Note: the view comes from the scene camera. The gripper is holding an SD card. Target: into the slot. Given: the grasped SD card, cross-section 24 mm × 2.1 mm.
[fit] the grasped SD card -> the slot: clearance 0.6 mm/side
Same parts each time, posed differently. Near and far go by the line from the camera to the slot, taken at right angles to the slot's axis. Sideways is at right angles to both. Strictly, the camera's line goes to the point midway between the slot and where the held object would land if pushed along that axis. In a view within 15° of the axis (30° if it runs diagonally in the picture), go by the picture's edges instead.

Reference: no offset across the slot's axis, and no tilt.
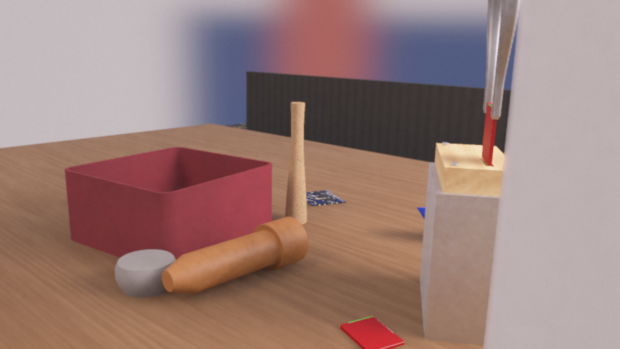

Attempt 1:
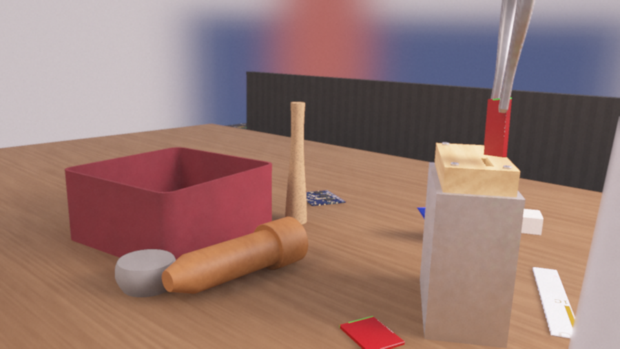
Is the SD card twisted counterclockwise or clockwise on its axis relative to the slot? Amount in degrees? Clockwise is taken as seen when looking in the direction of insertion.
counterclockwise, 15 deg
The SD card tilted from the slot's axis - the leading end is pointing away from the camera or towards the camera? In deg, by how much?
towards, 9 deg
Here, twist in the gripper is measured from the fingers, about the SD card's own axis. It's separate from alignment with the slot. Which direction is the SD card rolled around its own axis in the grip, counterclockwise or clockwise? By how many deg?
counterclockwise, 15 deg
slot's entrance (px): x=486, y=161
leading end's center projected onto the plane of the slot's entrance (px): x=493, y=163

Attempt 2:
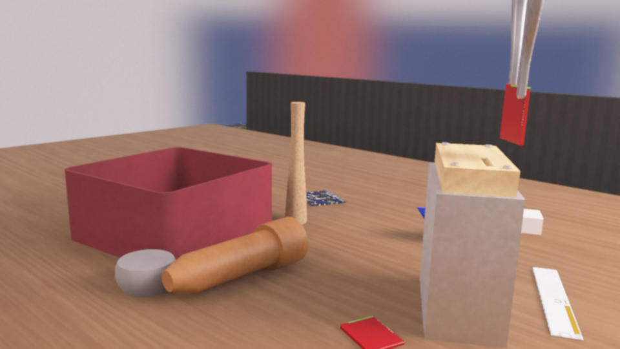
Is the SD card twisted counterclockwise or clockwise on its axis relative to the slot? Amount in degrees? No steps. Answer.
counterclockwise, 16 deg
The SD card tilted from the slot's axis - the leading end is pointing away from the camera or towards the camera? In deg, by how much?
0 deg
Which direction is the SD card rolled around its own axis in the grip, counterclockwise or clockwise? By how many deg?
counterclockwise, 16 deg
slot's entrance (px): x=486, y=161
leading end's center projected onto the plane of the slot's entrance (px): x=509, y=159

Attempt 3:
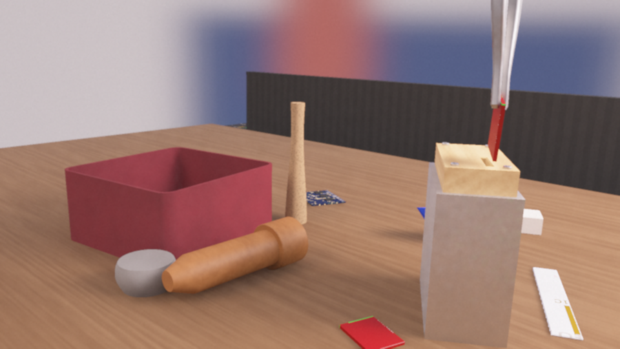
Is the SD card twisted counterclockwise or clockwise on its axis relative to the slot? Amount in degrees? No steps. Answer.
clockwise, 1 deg
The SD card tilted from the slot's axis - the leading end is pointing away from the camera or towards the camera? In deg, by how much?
away, 10 deg
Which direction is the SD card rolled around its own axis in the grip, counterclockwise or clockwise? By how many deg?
counterclockwise, 21 deg
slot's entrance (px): x=486, y=161
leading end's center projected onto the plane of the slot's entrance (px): x=491, y=163

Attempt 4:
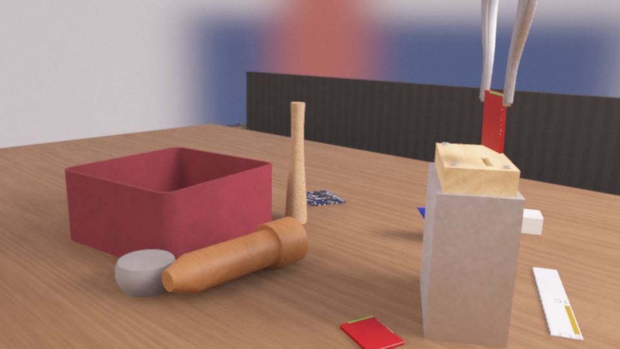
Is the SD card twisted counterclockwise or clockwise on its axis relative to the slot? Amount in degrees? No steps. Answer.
counterclockwise, 15 deg
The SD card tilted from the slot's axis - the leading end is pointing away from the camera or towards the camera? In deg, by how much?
away, 2 deg
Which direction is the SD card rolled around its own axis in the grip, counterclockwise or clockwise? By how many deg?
clockwise, 1 deg
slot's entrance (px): x=486, y=161
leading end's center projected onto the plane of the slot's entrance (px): x=490, y=161

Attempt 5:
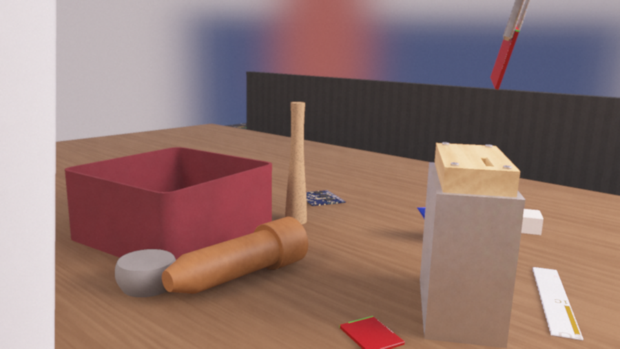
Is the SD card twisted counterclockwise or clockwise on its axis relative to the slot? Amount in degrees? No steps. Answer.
clockwise, 1 deg
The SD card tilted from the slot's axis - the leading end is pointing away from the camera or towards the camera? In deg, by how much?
away, 10 deg
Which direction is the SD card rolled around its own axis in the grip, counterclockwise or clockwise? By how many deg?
counterclockwise, 17 deg
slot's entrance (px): x=486, y=161
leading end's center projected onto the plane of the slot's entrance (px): x=486, y=159

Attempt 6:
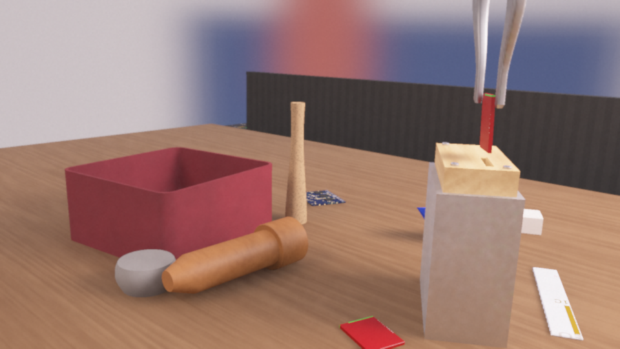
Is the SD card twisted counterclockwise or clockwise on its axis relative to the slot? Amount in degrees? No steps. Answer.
counterclockwise, 2 deg
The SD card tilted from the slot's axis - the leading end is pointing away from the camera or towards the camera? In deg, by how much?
towards, 2 deg
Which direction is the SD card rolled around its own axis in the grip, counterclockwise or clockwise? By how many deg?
clockwise, 13 deg
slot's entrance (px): x=486, y=161
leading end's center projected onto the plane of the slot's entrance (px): x=484, y=159

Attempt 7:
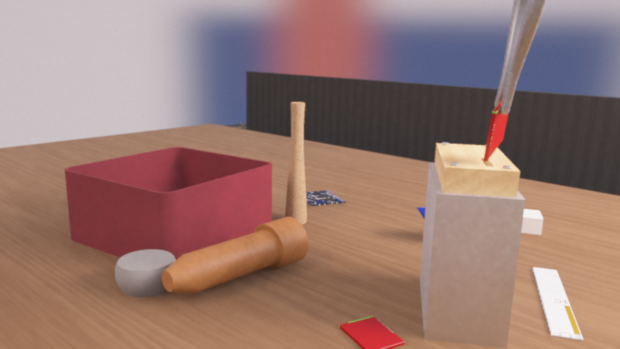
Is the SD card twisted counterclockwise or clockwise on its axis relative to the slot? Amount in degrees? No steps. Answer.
clockwise, 27 deg
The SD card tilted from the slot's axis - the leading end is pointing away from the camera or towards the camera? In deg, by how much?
away, 26 deg
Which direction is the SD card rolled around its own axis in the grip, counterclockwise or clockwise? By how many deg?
clockwise, 27 deg
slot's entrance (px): x=486, y=161
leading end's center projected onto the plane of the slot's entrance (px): x=492, y=161
